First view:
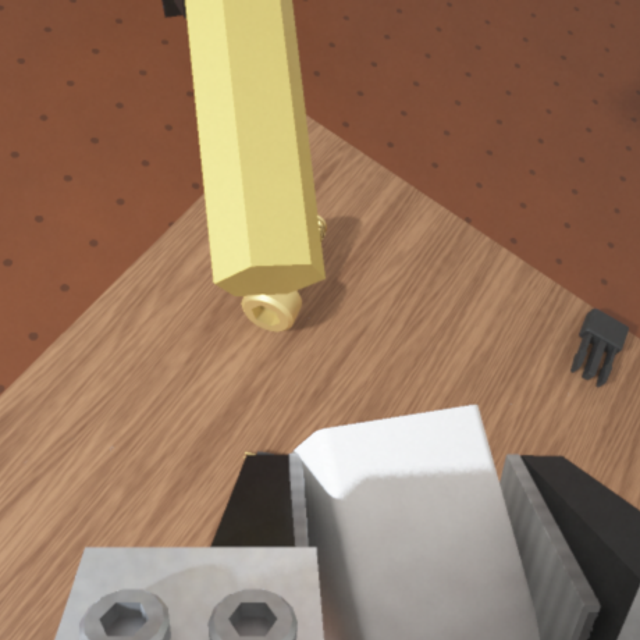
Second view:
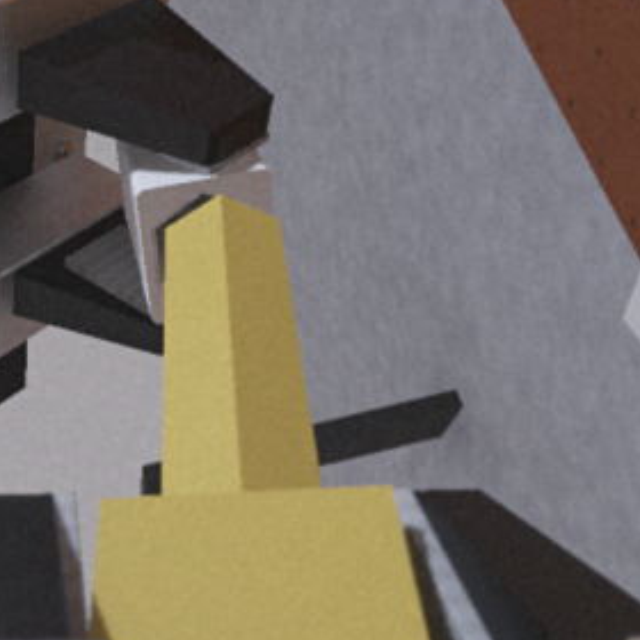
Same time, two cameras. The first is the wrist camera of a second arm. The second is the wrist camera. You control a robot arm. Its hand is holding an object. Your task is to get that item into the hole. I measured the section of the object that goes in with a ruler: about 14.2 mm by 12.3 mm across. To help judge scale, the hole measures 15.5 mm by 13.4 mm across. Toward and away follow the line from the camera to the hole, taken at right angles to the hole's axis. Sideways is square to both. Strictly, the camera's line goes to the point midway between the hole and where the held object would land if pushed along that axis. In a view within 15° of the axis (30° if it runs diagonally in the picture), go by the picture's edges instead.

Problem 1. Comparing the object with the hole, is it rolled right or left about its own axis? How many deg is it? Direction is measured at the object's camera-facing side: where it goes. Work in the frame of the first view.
Left, 1°

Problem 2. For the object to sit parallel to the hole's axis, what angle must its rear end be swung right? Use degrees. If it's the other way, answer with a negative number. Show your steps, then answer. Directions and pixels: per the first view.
Leading end at (270,281)
30 mm back along its center line: (246,56)
If it were straight, that would be at (226,78)
The difference has a component of 24.1 px right
At about 7.58 px/mm, that's 24.1 / 7.58 = 3.2 mm
Its rear end leans asin(3.2 / 30) = 6° that way, so its leading end points left
Final answer: -6

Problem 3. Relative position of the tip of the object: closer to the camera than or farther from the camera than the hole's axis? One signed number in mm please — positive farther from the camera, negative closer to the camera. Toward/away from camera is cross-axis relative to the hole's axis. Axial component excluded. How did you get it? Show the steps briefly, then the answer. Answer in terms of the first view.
The first view: leading end at (270,281), hole at (375,434)
The second view: leading end at (223,252), hole at (209,249)
Let g be the gap along the axis, d the offset away from the first view's camera, and s the offset to the right in the first view
s ≈ -8.3 mm
In the first view it looks 21.4 mm out along the axis: 0.99 g - 0.15 d - 0.01 s = 21.4
In the second view it looks 1.4 mm across the axis (right is positive): 0.83 d - 0.56 s = 1.4
Solving: g = 20.9 mm, d = -3.9 mm
Final answer: -3.9

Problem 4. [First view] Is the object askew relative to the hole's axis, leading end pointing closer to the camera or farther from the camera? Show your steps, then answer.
Leading end at (270,281)
30 mm back along its center line: (246,56)
If it were straight, that would be at (226,78)
The difference has a component of 18.1 px closer to the camera
At about 5.43 px/mm, that's 18.1 / 5.43 = 3.3 mm
Its rear end leans asin(3.3 / 30) = 6° that way, so its leading end points farther from the camera
Final answer: Farther
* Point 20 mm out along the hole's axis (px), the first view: (339,284)
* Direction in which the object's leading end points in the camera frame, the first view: [0.11, 0.99, -0.11]
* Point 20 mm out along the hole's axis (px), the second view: (236,318)
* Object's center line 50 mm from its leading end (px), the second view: (245,569)
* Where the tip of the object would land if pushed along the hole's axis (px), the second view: (195,185)
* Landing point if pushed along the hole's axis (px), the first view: (306,444)

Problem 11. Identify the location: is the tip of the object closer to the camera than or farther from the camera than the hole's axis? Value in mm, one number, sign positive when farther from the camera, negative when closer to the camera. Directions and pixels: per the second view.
-9.2

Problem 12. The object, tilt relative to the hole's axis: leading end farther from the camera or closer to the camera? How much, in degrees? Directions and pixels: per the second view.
Closer, 1°

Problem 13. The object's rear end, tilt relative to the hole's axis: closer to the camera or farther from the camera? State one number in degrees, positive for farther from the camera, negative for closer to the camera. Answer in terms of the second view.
1
